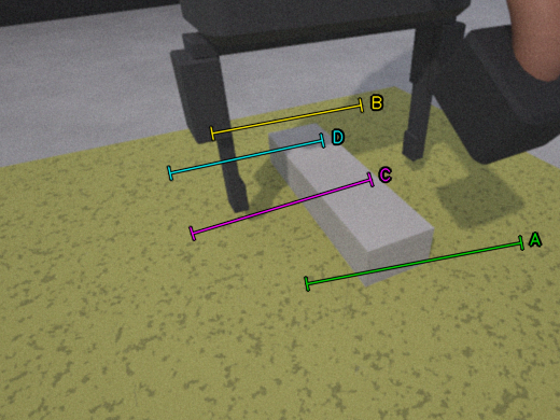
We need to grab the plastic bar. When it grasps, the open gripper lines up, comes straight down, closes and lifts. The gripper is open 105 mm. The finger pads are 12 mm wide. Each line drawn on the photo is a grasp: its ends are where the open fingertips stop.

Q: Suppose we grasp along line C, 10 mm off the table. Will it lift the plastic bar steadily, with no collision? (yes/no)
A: yes
